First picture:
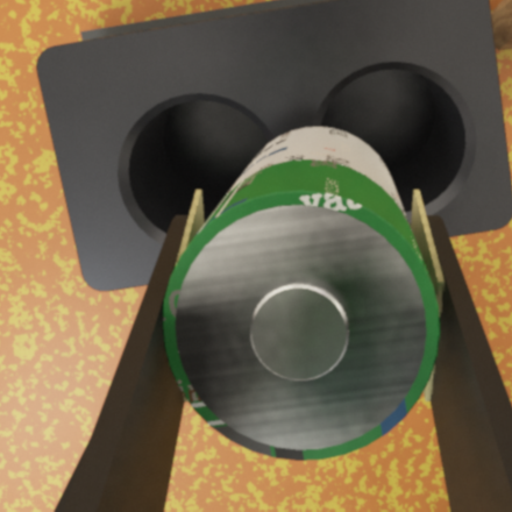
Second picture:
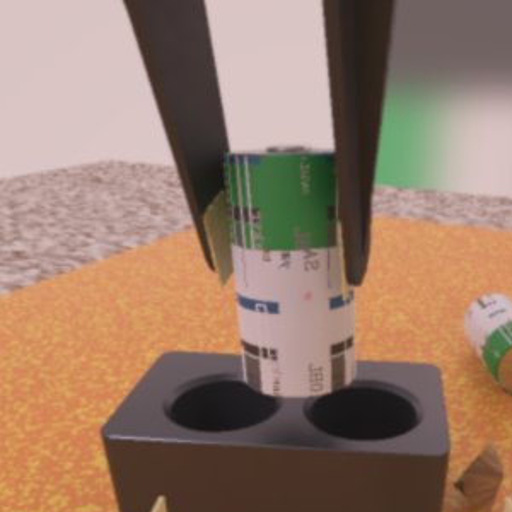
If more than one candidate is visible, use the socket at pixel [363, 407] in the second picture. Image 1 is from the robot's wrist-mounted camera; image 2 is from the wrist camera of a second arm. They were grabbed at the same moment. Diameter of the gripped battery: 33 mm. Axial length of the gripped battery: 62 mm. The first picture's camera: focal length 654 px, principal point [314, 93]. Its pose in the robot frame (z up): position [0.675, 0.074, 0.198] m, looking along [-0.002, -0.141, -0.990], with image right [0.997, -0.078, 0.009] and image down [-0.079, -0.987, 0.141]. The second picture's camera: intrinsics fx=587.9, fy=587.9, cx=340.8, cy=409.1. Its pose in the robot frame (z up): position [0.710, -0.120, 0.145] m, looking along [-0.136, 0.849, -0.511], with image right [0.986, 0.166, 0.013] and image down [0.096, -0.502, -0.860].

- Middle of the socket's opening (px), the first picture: [393, 144]
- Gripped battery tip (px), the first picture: [317, 204]
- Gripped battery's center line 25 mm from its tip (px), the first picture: [312, 239]
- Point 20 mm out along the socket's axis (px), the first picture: [406, 166]
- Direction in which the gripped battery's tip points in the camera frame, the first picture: [0.04, -0.07, 1.00]
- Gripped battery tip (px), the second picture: [300, 374]
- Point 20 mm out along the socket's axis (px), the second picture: [365, 350]
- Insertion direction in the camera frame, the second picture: [-0.01, 0.86, 0.51]
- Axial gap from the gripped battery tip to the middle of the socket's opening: 14.1 mm
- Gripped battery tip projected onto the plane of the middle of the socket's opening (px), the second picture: [301, 415]
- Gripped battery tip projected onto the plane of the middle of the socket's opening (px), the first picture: [316, 185]

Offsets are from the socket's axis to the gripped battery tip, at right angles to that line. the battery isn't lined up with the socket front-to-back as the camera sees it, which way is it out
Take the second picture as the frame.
forward, toward the camera

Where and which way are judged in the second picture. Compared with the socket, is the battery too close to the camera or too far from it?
Too close

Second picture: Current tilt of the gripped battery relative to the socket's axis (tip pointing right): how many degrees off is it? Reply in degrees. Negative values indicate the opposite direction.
2

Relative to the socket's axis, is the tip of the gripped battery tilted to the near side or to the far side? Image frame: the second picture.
Near side

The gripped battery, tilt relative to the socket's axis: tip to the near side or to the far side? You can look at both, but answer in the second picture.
Near side

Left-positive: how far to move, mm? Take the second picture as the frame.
-19.5 mm

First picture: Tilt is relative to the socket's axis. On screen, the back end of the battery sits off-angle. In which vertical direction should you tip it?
Down

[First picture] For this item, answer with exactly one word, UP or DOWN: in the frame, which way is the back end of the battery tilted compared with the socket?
UP

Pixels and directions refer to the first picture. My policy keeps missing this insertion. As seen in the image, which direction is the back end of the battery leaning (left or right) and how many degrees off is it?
Left, 3 degrees

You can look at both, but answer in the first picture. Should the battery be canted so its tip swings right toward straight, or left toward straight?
Left
